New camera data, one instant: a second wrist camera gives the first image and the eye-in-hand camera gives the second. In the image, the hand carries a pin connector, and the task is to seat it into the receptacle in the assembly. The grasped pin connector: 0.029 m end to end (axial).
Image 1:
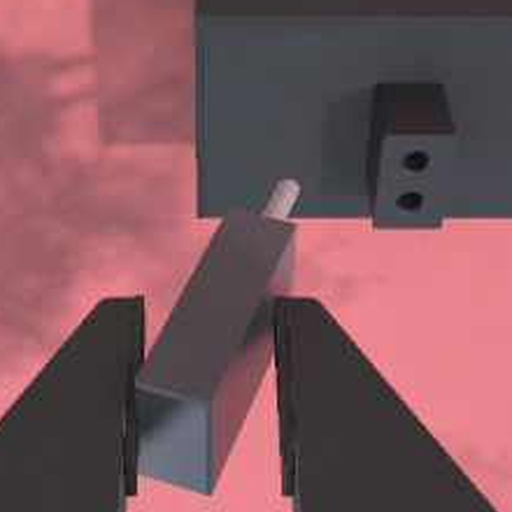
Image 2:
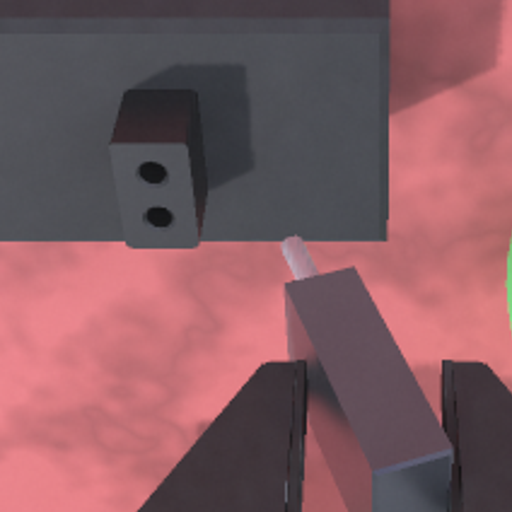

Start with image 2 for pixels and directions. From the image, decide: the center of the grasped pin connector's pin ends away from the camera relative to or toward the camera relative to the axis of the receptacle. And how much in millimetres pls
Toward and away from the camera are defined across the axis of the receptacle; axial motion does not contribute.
Away, 0.2 mm
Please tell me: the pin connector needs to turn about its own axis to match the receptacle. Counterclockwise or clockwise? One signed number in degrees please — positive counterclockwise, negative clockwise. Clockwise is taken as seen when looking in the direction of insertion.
0
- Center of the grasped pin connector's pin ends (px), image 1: (287, 208)
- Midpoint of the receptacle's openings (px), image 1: (413, 183)
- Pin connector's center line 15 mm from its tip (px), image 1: (233, 319)
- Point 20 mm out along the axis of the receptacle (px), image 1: (442, 334)
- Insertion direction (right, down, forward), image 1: [0.00, -0.67, 0.74]
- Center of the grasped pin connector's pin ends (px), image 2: (293, 267)
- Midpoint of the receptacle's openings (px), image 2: (155, 197)
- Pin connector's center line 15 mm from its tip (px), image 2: (349, 382)
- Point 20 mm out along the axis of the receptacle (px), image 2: (123, 353)
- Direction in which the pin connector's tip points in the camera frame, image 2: [-0.35, -0.63, 0.69]
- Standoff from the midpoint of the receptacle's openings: 6.6 mm
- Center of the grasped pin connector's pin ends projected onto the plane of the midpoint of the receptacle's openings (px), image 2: (296, 219)
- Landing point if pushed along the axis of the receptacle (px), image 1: (284, 163)
